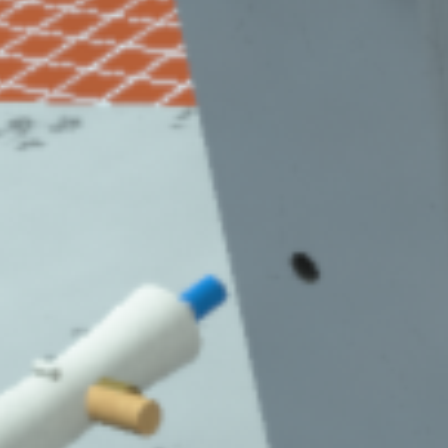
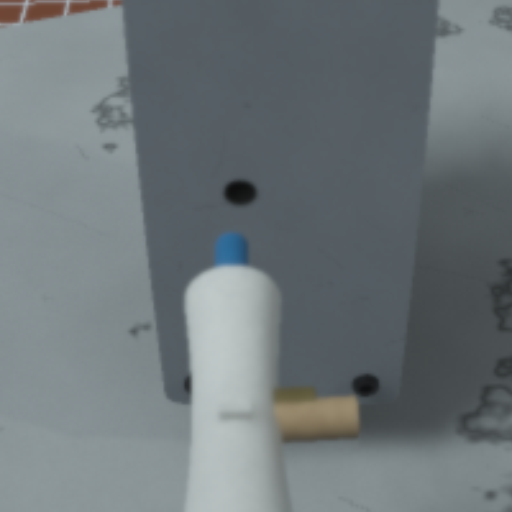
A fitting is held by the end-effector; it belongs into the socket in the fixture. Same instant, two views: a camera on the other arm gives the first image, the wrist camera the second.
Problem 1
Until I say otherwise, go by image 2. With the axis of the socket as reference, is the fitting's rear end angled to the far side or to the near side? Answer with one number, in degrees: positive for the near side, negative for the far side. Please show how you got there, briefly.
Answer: Leading end at x=231, y=244
30 mm back along its center line: x=236, y=448
If it were straight, that would be at x=218, y=453
The difference has a component of 5.5 px to the near side
At about 6.17 px/mm, that's 5.5 / 6.17 = 0.9 mm
Its rear end leans asin(0.9 / 30) = 2° that way, so its leading end points to the far side
=> 2

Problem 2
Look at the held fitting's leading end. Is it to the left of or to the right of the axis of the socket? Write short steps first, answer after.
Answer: Leading end at x=231, y=244, socket at x=240, y=193
Gap along the axis ≈ 15.8 mm
Pushed straight in, it lands at x=237, y=162
Its miss has a component of 5.0 px left
Scale that way ≈ 7.68 px/mm
Offset = 5.0 / 7.68 = 0.7 mm
=> Left

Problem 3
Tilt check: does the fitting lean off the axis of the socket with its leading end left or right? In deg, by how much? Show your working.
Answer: Leading end at x=231, y=244
30 mm back along its center line: x=236, y=448
If it were straight, that would be at x=218, y=453
The difference has a component of 18.3 px right
At about 10.79 px/mm, that's 18.3 / 10.79 = 1.7 mm
Its rear end leans asin(1.7 / 30) = 3° that way, so its leading end points left
=> Left, 3 degrees

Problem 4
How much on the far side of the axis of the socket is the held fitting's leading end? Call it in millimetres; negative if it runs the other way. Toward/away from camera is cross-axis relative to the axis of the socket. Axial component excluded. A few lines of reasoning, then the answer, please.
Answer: Image 2: leading end at x=231, y=244, socket at x=240, y=193
Image 1: leading end at x=215, y=289, socket at x=304, y=268
Let g be the gap along the axis, d the offset away from image 2's camera, and s the offset to the right in image 2
s ≈ -0.7 mm
In image 2 it looks 6.0 mm out along the axis: 0.63 g + 0.78 d = 6.0
In image 1 it looks -4.2 mm across the axis (down is positive): 0.74 d + 0.67 s = -4.2
Solving: g = 15.8 mm, d = -5.0 mm
=> -5.0

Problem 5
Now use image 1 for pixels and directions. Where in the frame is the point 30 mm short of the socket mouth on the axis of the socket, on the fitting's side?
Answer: x=148, y=382

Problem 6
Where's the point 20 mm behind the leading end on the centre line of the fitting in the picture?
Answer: x=109, y=367

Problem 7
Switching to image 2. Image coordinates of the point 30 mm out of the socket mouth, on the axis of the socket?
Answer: x=230, y=364

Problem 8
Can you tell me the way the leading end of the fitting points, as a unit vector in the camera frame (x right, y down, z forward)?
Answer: [-0.06, -0.46, 0.89]

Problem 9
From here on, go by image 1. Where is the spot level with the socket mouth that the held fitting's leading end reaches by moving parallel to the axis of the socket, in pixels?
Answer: x=296, y=231

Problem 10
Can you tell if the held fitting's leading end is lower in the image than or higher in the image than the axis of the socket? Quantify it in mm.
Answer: Higher, 4.2 mm

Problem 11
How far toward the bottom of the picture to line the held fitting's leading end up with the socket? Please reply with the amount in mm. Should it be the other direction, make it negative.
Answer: 4.2
